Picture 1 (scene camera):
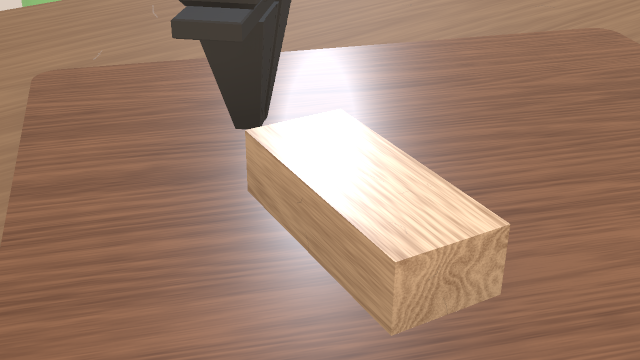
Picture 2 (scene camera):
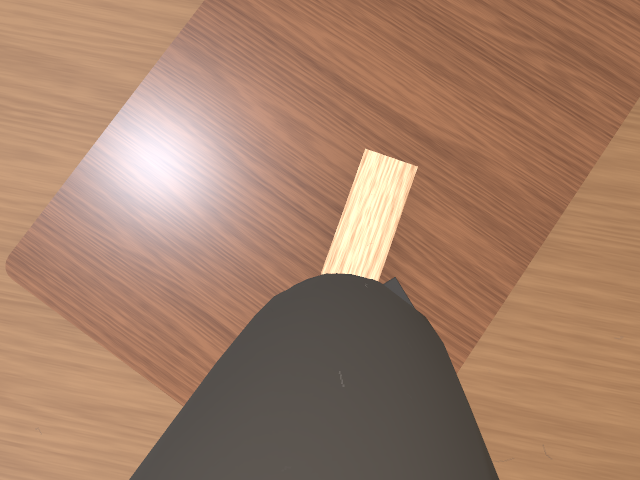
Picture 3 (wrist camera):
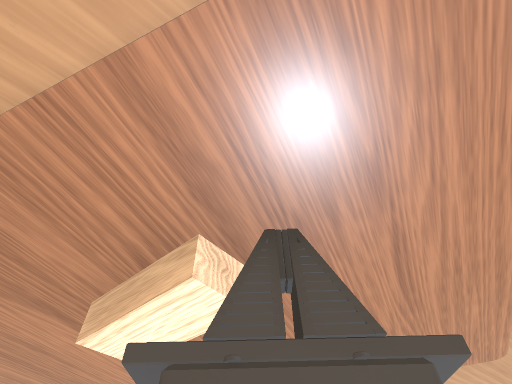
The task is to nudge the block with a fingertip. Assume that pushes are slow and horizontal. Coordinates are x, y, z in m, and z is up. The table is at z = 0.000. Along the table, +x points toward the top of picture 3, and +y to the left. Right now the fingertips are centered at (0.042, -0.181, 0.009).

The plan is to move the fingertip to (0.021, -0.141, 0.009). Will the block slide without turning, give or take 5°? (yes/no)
no
